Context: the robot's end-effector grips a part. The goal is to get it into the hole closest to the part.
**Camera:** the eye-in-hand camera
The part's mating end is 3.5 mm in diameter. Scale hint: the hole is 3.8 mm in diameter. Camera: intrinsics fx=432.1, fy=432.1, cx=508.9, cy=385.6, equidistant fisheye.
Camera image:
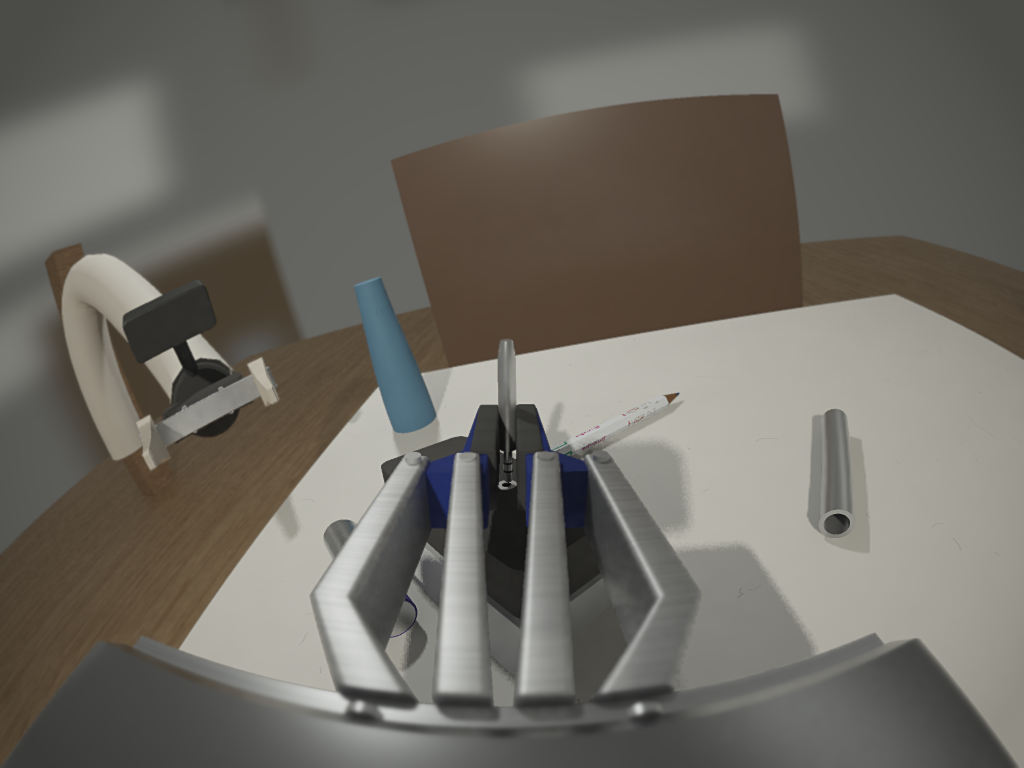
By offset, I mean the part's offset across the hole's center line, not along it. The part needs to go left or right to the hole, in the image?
Left
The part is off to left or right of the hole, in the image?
Right
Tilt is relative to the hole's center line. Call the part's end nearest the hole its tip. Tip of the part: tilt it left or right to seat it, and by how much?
Right by 4.2°
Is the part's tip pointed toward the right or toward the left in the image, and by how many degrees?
Toward the left, 4.2°
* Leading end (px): x=508, y=480
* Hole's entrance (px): x=506, y=484
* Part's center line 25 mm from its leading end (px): x=507, y=421
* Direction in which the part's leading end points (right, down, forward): [0.01, 0.96, 0.28]
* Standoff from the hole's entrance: 1.8 mm
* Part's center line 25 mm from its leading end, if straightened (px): x=502, y=421
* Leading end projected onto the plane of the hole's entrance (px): x=508, y=484
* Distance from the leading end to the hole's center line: 0.8 mm
